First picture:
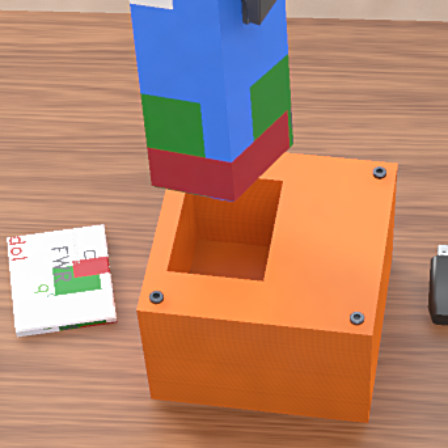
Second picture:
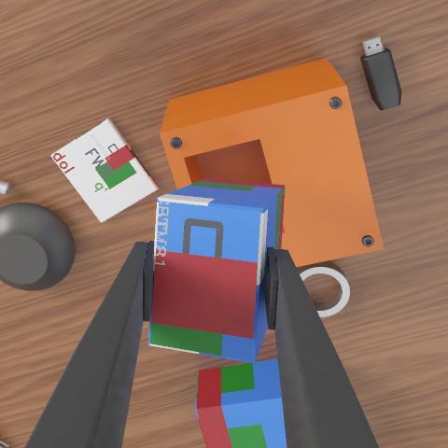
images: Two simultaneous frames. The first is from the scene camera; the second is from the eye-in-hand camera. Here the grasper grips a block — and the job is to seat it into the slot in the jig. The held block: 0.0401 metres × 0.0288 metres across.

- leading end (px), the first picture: (223, 166)
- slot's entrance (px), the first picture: (225, 225)
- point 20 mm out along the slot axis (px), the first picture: (222, 183)
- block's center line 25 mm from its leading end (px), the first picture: (217, 91)
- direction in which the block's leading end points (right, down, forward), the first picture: [0.06, 0.79, 0.61]
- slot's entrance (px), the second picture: (235, 195)
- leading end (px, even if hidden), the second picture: (242, 235)
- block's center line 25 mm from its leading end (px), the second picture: (231, 248)
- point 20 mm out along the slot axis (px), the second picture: (236, 217)
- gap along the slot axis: 30.8 mm
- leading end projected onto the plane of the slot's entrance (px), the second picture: (239, 200)
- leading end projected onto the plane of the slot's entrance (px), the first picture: (228, 231)
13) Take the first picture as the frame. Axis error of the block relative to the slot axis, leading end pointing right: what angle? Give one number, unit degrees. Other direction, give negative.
+1
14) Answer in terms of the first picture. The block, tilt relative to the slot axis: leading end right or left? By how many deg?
right, 1°
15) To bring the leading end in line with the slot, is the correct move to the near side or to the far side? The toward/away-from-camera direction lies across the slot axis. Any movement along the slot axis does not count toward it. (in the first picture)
far side
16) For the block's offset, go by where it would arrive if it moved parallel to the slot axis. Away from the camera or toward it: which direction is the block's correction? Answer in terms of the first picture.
Away from the camera.
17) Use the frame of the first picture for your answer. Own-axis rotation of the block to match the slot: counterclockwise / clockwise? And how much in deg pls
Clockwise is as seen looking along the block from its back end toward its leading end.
counterclockwise, 17°
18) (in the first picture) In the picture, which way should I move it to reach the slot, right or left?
left
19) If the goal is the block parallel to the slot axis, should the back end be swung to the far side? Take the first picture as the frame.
no
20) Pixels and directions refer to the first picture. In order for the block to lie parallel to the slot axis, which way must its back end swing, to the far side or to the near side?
near side
